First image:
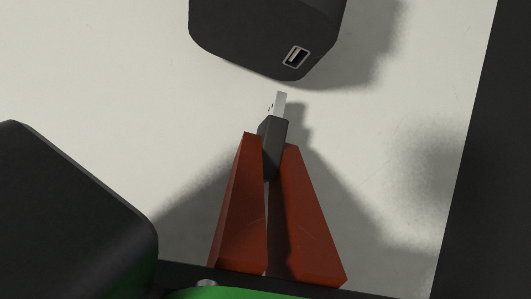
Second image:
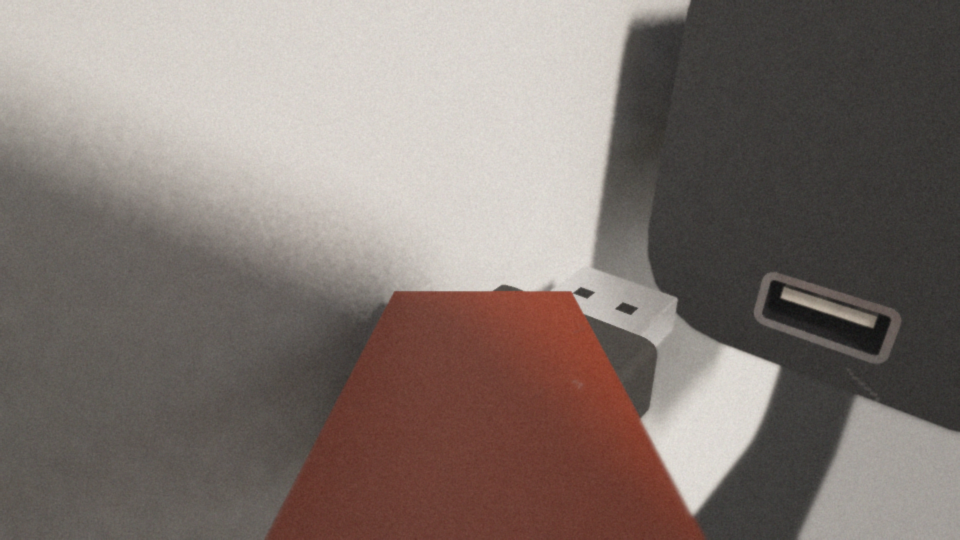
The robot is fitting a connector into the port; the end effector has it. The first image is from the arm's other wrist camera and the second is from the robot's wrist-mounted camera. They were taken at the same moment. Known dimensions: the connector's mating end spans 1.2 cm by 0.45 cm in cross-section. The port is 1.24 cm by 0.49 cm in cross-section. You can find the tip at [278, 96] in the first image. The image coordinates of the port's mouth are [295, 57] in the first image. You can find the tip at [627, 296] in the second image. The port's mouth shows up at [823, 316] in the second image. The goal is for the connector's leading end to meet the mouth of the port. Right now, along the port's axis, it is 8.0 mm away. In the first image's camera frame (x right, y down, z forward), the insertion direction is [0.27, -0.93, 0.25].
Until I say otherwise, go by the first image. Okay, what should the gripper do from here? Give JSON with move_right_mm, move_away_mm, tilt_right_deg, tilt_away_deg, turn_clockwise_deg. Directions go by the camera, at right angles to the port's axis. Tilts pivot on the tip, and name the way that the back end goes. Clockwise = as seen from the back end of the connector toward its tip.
{"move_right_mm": 2.3, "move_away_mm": -19.2, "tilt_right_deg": -4, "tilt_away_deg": -1, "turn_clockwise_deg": 1}
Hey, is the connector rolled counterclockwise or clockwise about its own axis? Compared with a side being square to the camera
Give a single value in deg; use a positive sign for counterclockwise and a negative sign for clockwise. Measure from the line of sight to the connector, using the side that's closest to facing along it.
-13
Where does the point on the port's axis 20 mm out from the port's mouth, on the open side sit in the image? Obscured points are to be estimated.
[281, 106]
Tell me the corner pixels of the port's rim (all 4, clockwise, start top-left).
[296, 46], [308, 52], [295, 67], [284, 63]
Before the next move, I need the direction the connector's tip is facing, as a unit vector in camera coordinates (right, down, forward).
[0.20, -0.95, 0.22]
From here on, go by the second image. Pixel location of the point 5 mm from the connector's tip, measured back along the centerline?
[606, 315]
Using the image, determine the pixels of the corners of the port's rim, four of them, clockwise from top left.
[771, 278], [892, 317], [878, 357], [760, 316]
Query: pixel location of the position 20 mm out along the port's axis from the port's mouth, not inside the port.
[764, 398]
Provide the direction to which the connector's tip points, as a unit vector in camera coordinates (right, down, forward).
[0.62, -0.39, 0.68]
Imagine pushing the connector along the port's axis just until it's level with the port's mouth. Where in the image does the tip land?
[657, 274]
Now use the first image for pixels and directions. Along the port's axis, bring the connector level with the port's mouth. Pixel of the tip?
[283, 80]
